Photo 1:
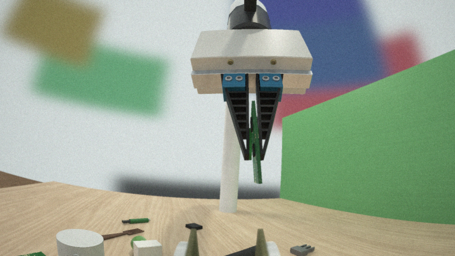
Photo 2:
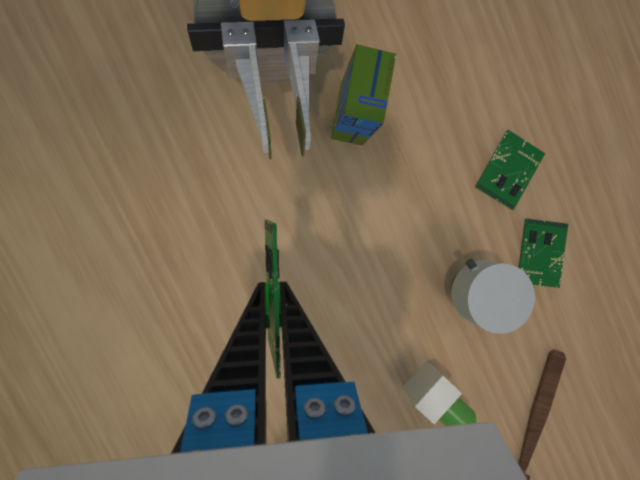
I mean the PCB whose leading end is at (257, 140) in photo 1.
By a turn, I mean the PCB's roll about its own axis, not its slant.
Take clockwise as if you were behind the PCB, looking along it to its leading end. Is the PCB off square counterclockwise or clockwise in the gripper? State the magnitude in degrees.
5° clockwise
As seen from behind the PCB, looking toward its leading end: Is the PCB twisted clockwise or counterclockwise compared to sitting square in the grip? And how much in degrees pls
5° clockwise
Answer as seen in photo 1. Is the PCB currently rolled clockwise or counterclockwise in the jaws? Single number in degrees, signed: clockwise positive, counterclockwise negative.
-5
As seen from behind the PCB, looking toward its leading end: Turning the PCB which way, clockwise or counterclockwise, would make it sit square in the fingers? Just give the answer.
counterclockwise
